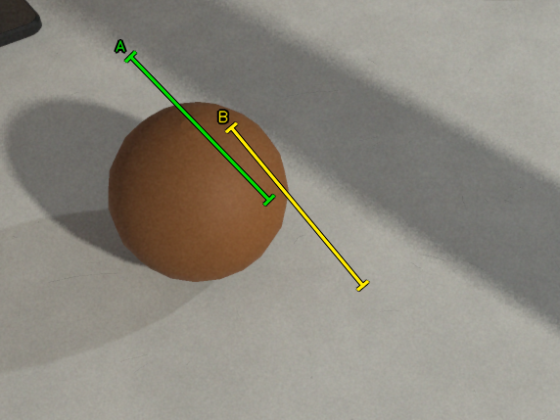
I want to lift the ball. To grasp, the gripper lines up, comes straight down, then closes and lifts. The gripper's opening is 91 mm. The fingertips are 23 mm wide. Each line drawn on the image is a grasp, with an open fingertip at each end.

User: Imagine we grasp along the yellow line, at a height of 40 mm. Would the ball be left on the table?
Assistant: Yes
